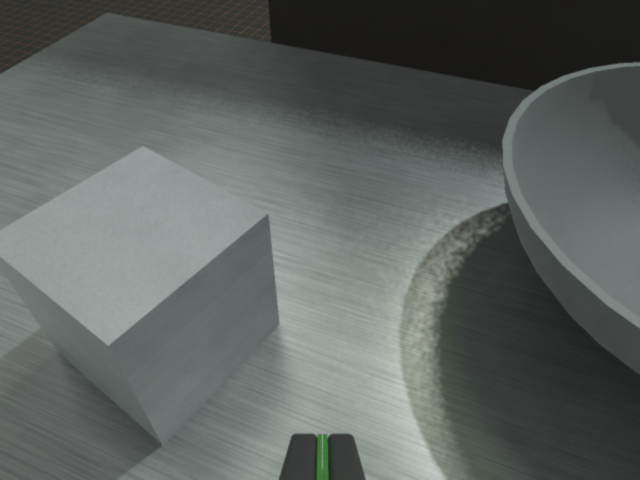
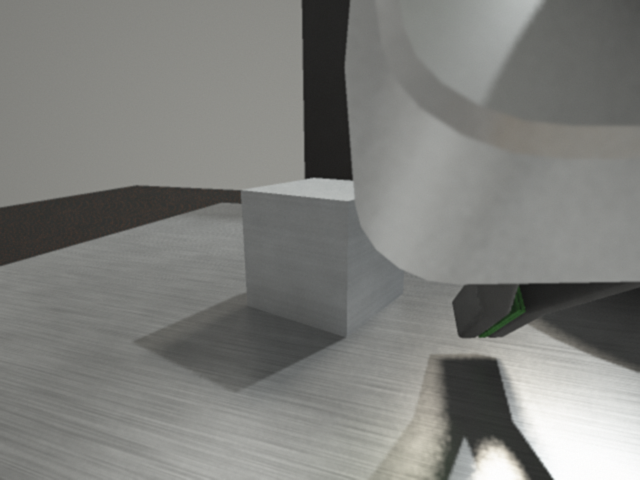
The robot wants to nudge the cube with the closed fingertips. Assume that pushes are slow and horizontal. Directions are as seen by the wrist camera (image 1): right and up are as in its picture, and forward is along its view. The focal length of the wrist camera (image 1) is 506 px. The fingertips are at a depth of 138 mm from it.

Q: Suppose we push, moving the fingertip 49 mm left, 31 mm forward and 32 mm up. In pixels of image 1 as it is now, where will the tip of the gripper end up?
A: [175, 325]

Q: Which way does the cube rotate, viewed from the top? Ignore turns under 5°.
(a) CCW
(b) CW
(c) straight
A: c
